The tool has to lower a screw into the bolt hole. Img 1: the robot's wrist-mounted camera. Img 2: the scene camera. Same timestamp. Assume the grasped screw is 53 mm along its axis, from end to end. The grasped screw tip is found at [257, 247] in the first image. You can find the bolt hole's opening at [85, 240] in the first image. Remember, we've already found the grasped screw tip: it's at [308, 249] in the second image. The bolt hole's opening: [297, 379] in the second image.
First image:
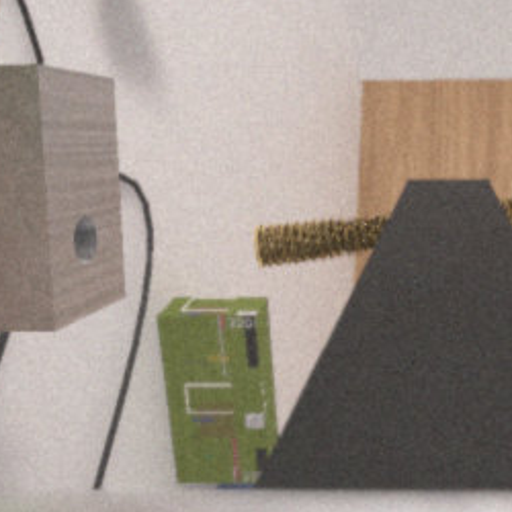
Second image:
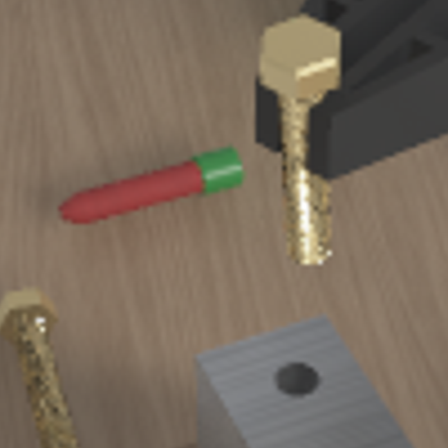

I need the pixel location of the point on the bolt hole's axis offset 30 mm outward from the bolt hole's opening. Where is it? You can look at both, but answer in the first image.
[251, 239]
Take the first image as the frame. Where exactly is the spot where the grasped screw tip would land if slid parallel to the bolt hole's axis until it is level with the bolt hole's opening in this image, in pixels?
[79, 247]
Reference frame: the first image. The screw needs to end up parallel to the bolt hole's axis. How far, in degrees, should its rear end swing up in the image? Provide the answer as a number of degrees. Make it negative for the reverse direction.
-6
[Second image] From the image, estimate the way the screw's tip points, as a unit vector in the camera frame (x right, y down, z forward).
[0.10, 0.66, 0.75]
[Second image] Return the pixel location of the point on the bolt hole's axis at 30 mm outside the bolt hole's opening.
[298, 264]
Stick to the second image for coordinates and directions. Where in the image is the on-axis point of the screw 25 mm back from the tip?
[304, 156]
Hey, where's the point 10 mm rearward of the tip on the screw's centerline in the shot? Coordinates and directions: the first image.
[314, 240]
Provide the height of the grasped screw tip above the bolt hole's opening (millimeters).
31.7
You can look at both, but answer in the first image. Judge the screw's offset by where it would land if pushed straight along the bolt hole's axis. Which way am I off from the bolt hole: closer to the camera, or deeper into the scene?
Closer to the camera.
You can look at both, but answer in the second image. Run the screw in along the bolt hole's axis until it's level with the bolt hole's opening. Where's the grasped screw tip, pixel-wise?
[306, 372]
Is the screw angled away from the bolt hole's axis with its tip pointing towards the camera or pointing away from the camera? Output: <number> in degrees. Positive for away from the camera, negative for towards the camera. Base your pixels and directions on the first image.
-4
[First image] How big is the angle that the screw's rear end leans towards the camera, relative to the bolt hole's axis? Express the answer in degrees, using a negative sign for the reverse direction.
-4
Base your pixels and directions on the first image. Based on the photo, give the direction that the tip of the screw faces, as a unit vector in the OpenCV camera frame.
[-0.99, 0.12, -0.05]
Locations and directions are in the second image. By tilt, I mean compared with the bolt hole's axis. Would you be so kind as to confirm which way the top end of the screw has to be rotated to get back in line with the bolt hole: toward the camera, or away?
Away
